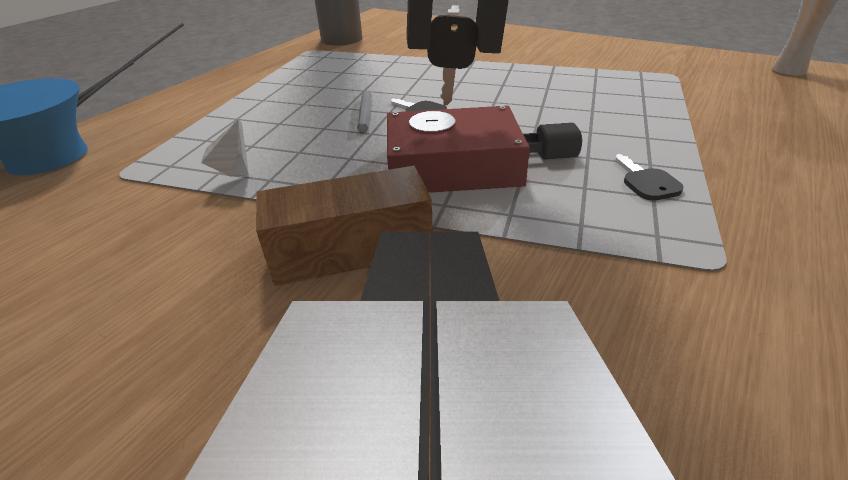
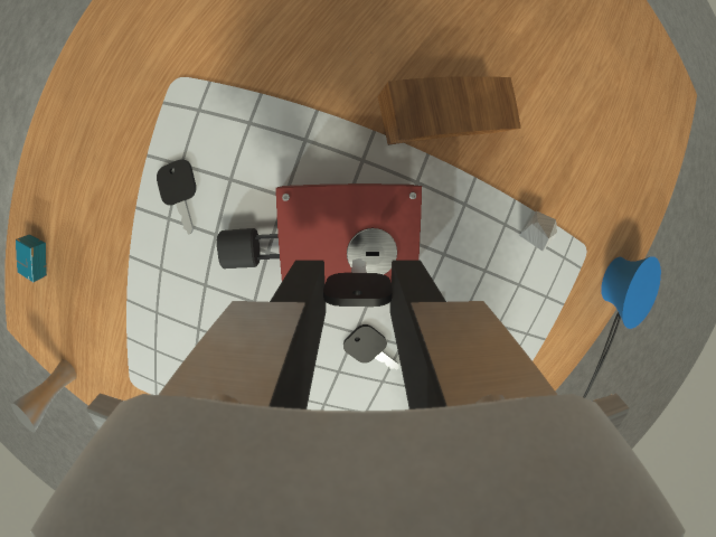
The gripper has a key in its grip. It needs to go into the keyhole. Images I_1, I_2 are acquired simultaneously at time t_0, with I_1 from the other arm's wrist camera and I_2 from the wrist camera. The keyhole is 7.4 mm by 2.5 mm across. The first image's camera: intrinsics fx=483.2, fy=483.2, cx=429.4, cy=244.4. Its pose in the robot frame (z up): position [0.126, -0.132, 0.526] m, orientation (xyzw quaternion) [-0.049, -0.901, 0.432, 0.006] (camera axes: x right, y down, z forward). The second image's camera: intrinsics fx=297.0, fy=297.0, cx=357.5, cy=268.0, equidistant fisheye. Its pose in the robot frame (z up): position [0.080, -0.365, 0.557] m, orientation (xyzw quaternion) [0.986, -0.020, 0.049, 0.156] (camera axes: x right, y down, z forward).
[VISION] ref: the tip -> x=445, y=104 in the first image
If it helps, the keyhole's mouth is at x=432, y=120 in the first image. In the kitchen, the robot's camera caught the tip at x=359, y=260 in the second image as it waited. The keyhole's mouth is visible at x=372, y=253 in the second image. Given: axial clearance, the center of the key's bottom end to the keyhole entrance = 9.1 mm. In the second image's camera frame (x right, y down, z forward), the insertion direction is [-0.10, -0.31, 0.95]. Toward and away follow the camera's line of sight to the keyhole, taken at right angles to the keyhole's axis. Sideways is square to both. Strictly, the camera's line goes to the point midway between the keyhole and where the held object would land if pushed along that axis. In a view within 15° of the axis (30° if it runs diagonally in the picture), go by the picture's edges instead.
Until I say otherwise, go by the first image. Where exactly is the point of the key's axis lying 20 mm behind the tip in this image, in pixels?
x=449, y=71
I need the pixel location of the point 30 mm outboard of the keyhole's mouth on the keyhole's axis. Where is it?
x=430, y=71
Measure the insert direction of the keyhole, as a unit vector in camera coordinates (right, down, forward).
[0.03, 0.78, 0.63]
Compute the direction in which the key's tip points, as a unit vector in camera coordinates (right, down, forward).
[-0.10, 0.80, 0.59]
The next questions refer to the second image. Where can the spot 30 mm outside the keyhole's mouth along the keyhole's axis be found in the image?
x=382, y=271
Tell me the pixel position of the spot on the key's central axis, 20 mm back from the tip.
x=358, y=274
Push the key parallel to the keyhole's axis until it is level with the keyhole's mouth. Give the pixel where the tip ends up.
x=358, y=256
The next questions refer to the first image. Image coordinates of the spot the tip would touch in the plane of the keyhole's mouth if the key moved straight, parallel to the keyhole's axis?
x=445, y=119
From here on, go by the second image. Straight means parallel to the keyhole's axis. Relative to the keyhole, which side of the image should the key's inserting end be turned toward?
Left
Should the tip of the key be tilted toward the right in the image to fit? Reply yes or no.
no
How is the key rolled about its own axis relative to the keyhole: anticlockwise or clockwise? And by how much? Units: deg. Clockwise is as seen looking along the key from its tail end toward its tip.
0°
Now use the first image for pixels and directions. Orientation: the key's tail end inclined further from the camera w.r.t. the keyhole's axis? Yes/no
Yes
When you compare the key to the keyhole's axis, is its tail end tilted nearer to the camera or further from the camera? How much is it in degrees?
2° further
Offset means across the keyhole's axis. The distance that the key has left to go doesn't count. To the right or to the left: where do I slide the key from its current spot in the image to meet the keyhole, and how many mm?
To the left, 8.0 mm
